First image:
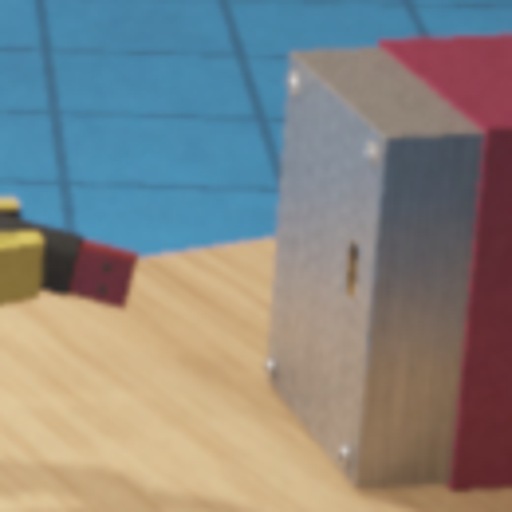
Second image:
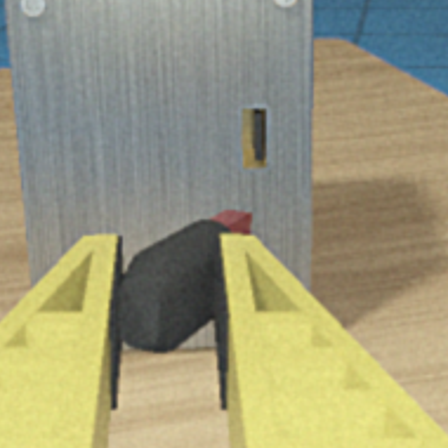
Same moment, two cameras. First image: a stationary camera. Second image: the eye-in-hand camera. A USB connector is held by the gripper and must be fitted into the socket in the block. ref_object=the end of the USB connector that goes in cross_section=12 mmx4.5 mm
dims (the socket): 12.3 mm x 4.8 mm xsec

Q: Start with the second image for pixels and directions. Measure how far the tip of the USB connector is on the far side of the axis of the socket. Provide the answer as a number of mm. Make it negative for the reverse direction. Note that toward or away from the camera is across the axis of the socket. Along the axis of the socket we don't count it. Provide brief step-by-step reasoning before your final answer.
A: The second image: leading end at (237, 247), socket at (254, 138)
The first image: leading end at (132, 281), socket at (352, 269)
Let g be the gap along the axis, d the offset away from the second image's camera, and s the offset to the right in the second image
s ≈ -6.5 mm
In the second image it looks 15.9 mm out along the axis: 0.32 g + 0.95 d + 0.05 s = 15.9
In the first image it looks 45.4 mm out along the axis: 0.94 g + 0.08 d - 0.34 s = 45.4
Solving: g = 45.8 mm, d = 1.6 mm
=> 1.6
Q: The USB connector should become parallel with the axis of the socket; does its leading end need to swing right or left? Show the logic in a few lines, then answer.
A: Leading end at (237, 247)
30 mm back along its center line: (160, 298)
If it were straight, that would be at (250, 340)
The difference has a component of 80.4 px left
At about 7.64 px/mm, that's 80.4 / 7.64 = 10.5 mm
Its rear end leans asin(10.5 / 30) = 20° that way, so its leading end points right
=> left
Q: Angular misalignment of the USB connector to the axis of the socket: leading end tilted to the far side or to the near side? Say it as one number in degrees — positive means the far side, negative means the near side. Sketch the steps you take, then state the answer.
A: Leading end at (237, 247)
30 mm back along its center line: (160, 298)
If it were straight, that would be at (250, 340)
The difference has a component of 48.1 px to the near side
At about 6.86 px/mm, that's 48.1 / 6.86 = 7.0 mm
Its rear end leans asin(7.0 / 30) = 13° that way, so its leading end points to the far side
=> 13
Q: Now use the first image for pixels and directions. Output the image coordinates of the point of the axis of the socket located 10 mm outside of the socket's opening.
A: (306, 272)
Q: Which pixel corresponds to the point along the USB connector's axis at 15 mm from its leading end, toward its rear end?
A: (63, 263)
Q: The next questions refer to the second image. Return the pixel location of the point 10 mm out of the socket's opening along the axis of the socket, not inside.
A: (258, 155)
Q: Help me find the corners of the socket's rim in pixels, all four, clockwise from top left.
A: (241, 108), (266, 107), (267, 168), (242, 168)
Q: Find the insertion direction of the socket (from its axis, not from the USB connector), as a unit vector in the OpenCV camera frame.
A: [0.00, -0.35, 0.94]
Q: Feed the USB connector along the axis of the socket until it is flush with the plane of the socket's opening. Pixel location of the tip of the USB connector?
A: (223, 153)
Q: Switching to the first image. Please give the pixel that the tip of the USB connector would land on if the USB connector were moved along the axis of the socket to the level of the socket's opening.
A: (341, 270)
